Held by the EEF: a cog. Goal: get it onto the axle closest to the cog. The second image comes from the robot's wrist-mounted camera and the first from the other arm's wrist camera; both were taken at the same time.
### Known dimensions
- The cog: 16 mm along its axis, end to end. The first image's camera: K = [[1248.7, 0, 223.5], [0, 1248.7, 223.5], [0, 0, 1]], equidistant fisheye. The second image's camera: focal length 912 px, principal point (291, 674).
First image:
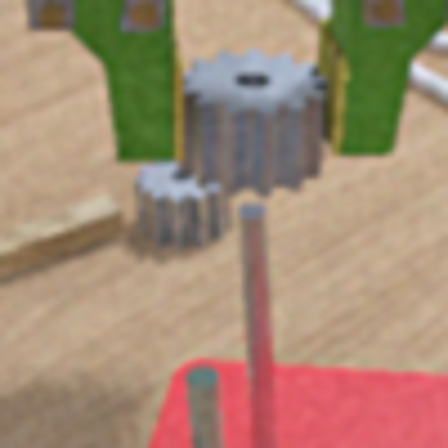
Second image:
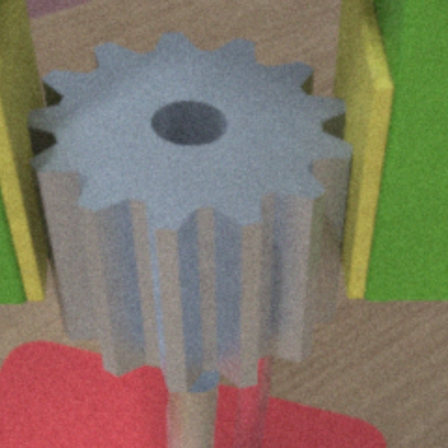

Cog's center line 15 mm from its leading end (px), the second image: (190, 140)
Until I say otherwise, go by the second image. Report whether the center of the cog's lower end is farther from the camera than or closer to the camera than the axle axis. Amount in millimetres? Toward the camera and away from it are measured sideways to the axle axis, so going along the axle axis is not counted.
0.0 mm
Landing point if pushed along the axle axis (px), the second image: (193, 374)
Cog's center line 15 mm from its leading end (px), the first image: (252, 87)
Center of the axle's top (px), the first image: (252, 210)
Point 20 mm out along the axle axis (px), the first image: (247, 116)
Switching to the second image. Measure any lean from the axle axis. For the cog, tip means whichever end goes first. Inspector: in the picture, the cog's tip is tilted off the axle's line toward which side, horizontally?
Right
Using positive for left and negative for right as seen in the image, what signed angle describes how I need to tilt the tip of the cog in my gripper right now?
4.4°
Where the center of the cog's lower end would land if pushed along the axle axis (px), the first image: (252, 210)
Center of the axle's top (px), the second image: (193, 374)
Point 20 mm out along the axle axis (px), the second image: (202, 203)
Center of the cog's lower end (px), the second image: (196, 291)
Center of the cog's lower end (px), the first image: (250, 161)
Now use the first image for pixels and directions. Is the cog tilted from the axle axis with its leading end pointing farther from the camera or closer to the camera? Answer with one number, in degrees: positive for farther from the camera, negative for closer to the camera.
-0.8
